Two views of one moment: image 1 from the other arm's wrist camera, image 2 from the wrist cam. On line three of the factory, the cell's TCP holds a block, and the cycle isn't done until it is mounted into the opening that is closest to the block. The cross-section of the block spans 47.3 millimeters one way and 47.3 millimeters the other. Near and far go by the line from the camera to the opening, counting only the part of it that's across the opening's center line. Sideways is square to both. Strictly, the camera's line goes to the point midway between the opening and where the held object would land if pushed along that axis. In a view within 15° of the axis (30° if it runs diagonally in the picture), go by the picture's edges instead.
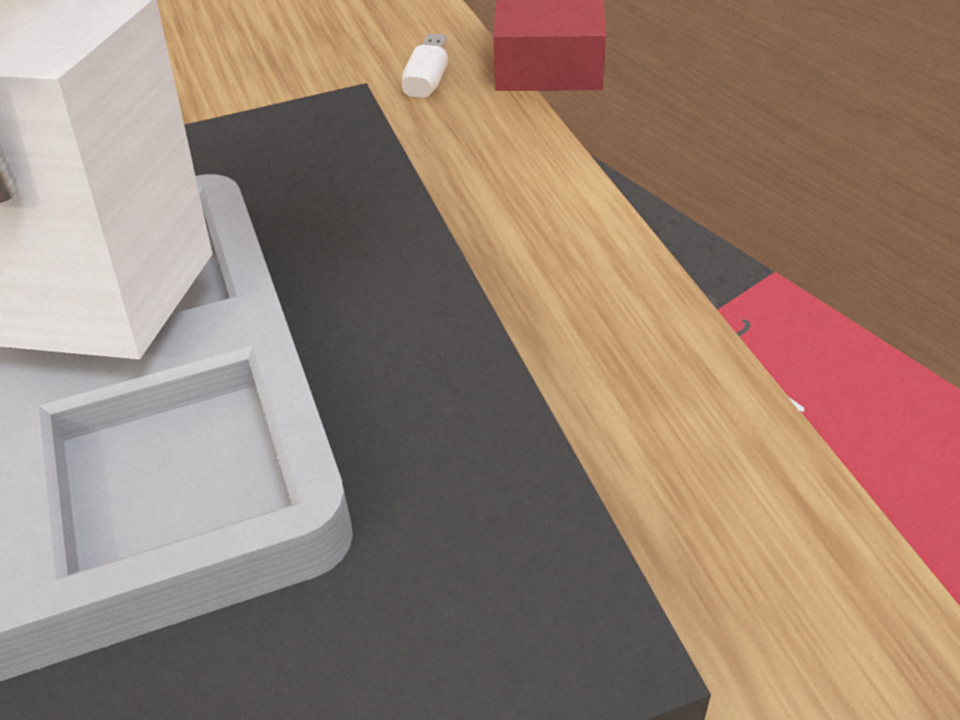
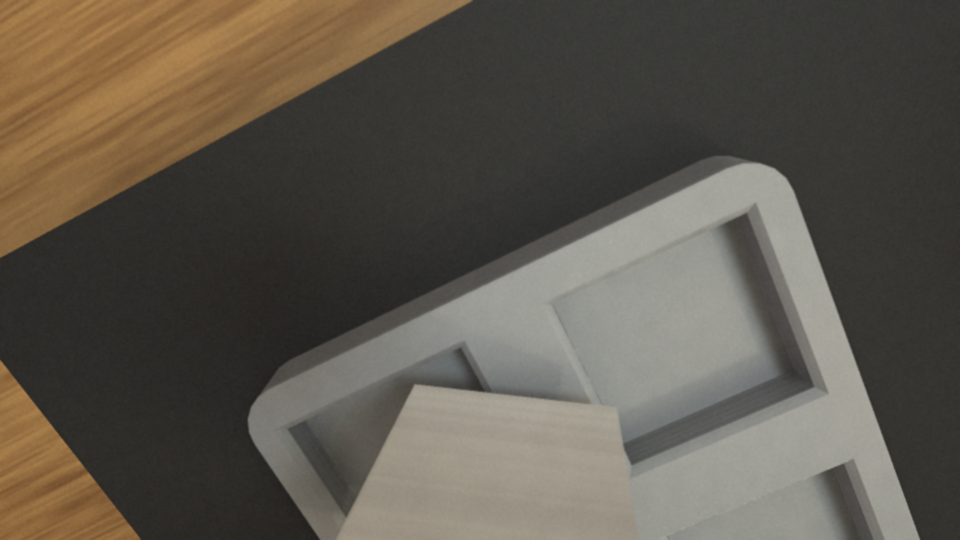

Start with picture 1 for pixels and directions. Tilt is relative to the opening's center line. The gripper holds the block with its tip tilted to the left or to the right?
The tip is tilted to the left.
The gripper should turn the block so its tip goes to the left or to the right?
So the tip goes to the right.
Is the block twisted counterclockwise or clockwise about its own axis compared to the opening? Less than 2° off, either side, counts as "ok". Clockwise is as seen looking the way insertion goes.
Clockwise
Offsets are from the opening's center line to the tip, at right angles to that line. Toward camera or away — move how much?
19.5 mm away from the camera.
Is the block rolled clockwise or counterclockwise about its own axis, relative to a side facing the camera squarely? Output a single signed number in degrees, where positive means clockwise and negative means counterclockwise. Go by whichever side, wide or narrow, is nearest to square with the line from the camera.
35
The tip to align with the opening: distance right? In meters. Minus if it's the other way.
0.0108
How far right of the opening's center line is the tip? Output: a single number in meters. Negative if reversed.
-0.0108
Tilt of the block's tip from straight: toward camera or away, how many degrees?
Toward, 7°
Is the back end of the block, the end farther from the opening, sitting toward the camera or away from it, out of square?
Away from it
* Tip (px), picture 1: (93, 296)
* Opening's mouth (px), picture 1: (125, 262)
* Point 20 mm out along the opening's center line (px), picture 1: (103, 205)
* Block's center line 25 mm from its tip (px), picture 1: (68, 213)
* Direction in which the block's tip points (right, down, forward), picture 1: [0.03, 0.78, 0.62]
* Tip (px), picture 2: (506, 482)
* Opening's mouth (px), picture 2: (418, 470)
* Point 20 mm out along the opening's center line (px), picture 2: (410, 523)
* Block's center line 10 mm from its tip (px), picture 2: (503, 508)
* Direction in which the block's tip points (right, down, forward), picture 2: [0.13, -0.28, 0.95]
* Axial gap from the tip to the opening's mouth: 0.0073 m
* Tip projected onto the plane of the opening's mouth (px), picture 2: (505, 464)
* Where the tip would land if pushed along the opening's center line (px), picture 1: (102, 316)
